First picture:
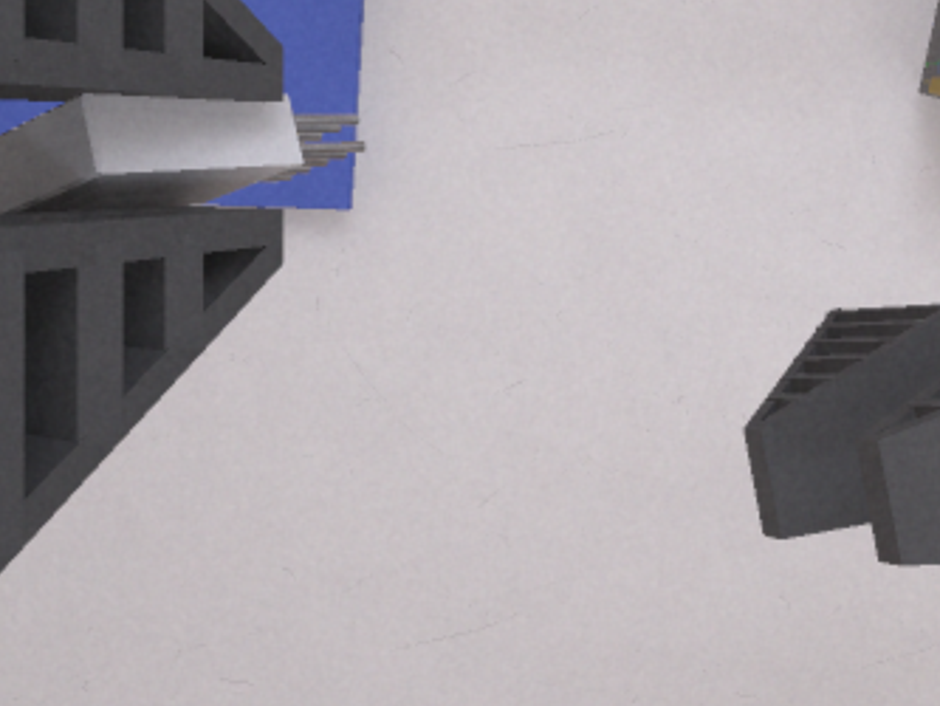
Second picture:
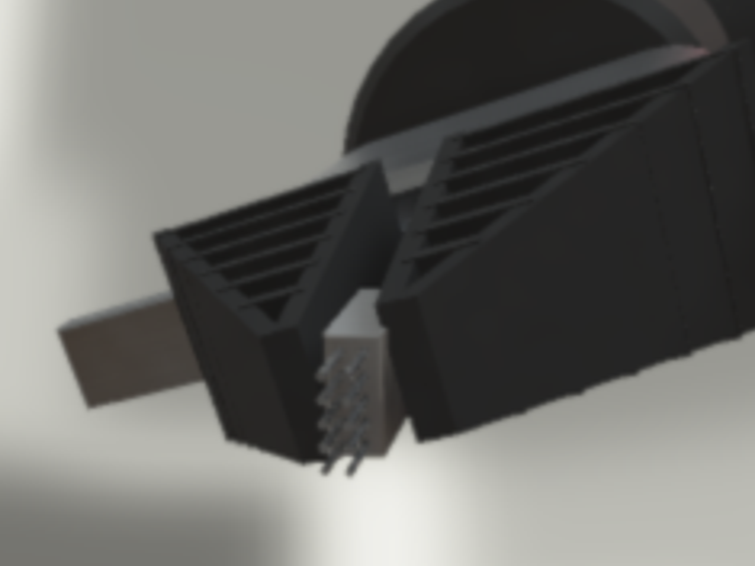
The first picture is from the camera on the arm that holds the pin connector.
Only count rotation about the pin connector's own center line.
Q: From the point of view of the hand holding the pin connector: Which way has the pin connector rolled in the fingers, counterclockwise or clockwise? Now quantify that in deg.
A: 16° counterclockwise
